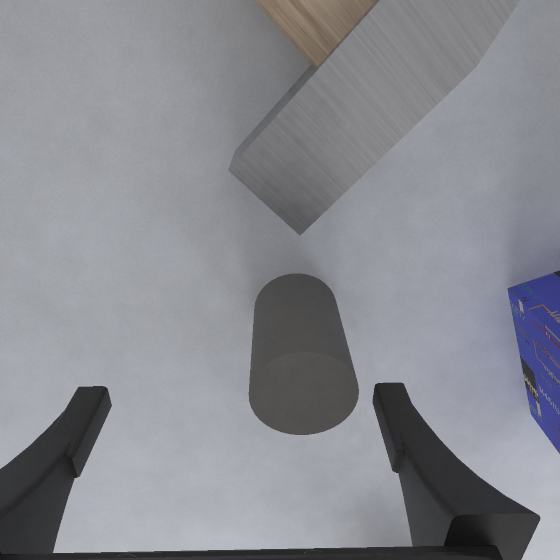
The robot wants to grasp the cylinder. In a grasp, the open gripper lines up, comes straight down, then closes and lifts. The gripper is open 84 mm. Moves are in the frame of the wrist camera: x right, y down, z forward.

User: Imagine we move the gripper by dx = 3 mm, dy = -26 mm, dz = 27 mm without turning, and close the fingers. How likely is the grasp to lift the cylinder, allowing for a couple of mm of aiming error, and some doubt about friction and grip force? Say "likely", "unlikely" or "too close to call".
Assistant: unlikely

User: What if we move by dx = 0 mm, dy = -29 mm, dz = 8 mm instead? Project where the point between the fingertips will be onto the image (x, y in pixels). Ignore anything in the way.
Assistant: [245, 303]

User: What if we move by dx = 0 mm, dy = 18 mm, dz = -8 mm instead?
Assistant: [240, 461]
